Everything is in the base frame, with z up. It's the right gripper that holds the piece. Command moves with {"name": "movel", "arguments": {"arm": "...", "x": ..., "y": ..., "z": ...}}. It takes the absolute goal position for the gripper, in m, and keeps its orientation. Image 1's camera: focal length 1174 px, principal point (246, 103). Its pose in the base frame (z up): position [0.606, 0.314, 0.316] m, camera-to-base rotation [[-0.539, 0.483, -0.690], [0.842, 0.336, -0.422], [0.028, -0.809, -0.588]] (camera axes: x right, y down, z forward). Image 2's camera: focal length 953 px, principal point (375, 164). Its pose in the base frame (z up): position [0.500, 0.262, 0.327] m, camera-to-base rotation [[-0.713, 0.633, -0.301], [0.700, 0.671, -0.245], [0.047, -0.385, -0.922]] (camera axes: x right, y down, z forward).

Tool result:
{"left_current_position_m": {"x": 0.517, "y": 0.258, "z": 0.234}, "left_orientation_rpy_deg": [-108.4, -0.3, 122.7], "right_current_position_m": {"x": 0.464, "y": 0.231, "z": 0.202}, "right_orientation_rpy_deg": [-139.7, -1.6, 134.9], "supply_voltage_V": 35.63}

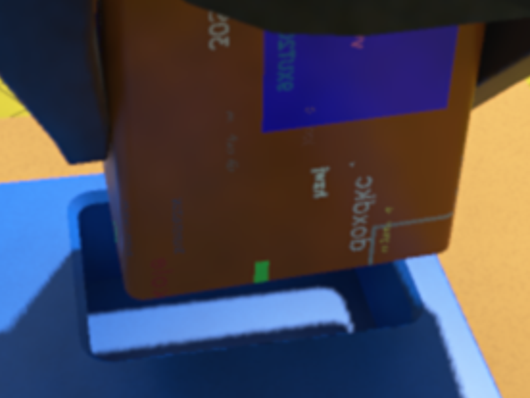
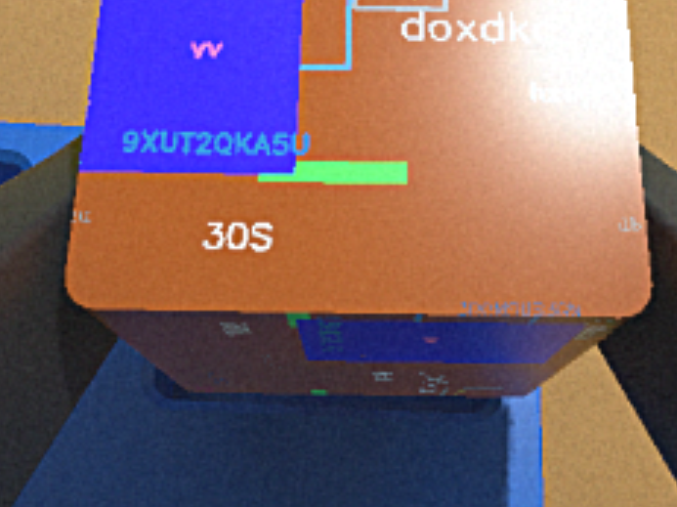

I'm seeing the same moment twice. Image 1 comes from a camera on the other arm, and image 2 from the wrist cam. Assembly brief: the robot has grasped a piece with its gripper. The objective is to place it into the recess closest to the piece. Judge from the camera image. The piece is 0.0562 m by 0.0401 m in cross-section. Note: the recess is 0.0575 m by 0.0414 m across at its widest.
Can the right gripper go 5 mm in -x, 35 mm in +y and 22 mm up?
{"name": "movel", "arguments": {"arm": "right", "x": 0.459, "y": 0.266, "z": 0.224}}

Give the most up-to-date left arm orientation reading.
[-108.4, -0.3, 122.7]

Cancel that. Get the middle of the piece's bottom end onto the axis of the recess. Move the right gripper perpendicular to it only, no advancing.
{"name": "movel", "arguments": {"arm": "right", "x": 0.467, "y": 0.227, "z": 0.202}}
